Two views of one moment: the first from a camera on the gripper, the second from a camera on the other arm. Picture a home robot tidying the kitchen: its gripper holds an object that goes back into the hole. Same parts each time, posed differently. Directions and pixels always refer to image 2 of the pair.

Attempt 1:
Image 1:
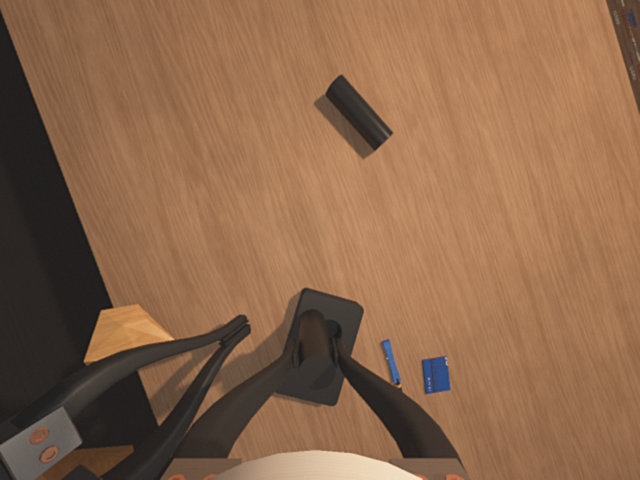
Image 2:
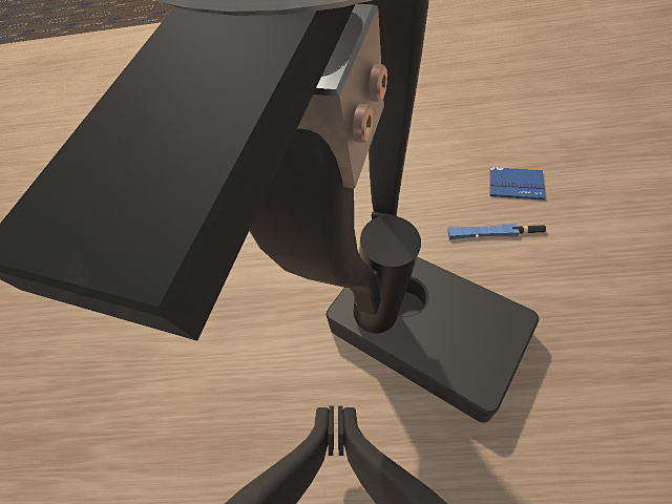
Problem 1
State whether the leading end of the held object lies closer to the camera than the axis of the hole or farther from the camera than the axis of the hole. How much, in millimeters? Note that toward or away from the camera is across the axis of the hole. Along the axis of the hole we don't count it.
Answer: Closer, 10.9 mm

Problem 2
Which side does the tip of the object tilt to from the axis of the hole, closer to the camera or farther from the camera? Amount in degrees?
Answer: Farther, 4 degrees
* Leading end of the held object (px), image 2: [375, 312]

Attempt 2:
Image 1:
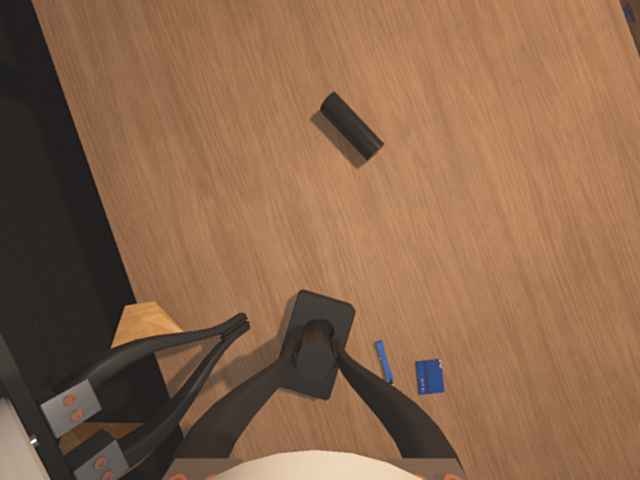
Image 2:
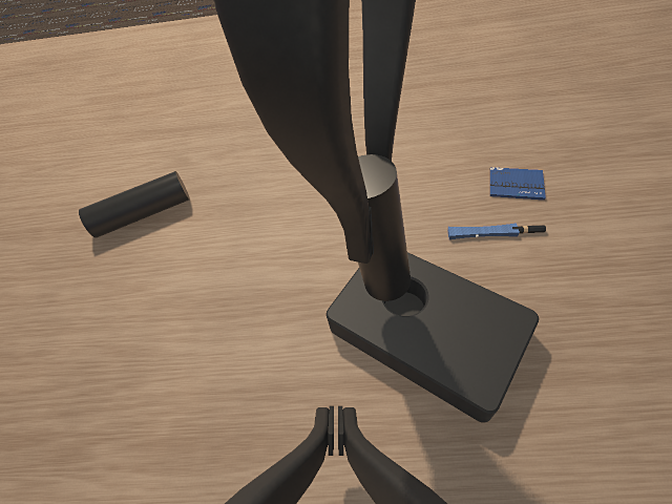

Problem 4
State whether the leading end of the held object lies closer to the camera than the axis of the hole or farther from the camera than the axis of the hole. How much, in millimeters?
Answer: Closer, 4.2 mm

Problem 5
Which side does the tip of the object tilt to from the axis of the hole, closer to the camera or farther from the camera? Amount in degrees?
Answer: Closer, 1 degree
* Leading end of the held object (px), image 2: [387, 280]

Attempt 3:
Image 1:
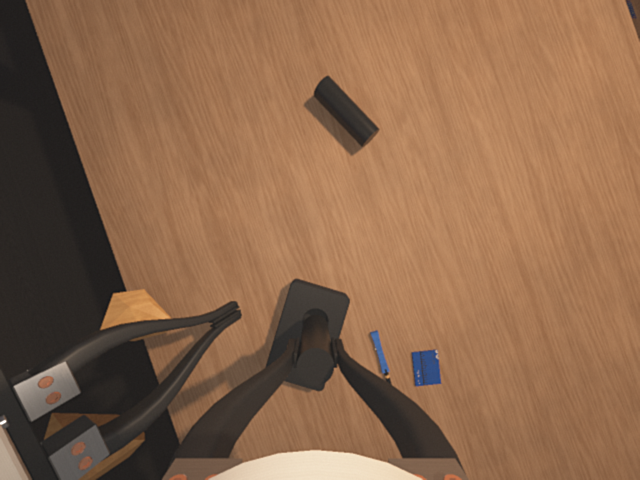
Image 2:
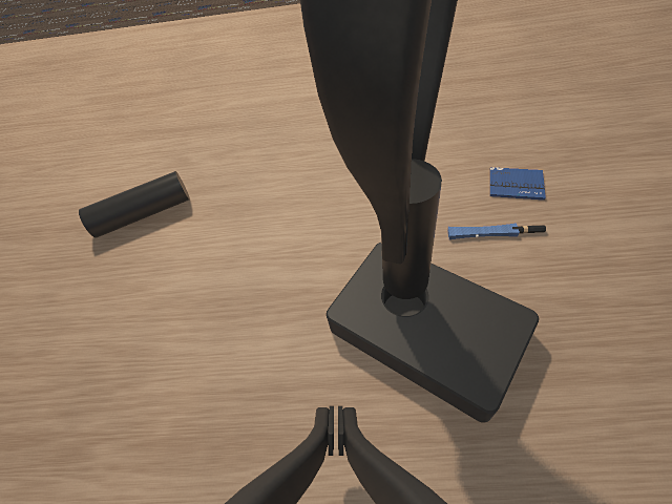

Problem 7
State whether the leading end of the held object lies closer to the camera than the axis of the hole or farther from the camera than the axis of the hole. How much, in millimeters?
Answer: 0.0 mm

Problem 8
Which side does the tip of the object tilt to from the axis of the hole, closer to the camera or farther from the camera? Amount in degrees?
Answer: 0 degrees
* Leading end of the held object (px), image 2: [405, 279]
